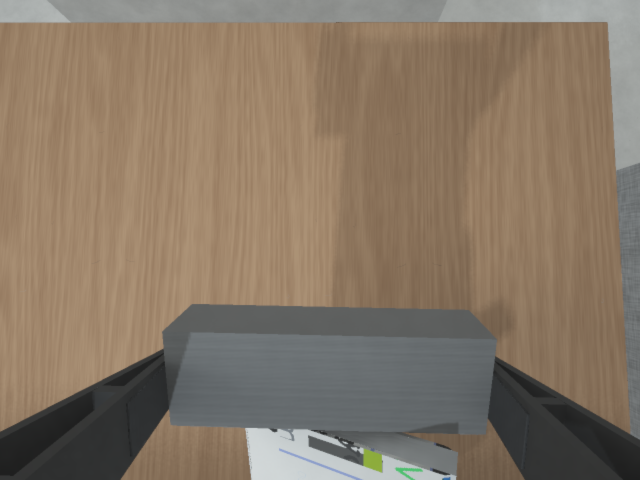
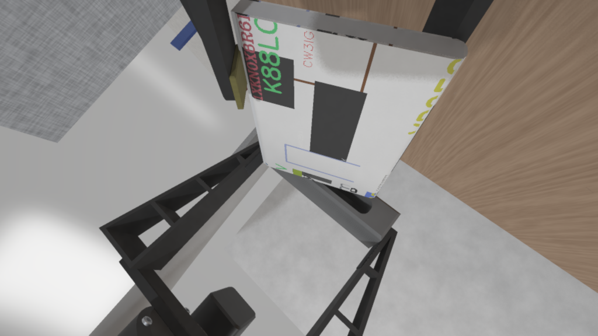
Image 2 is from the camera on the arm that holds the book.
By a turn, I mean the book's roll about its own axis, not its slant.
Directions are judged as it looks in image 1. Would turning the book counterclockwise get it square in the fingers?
No
